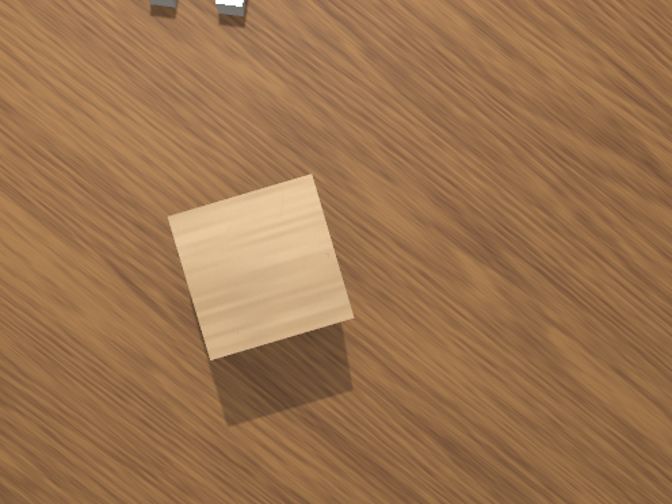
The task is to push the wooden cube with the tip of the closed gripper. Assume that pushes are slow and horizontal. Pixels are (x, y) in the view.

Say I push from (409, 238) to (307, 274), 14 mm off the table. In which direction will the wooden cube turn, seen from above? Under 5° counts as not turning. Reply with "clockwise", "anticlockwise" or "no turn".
clockwise
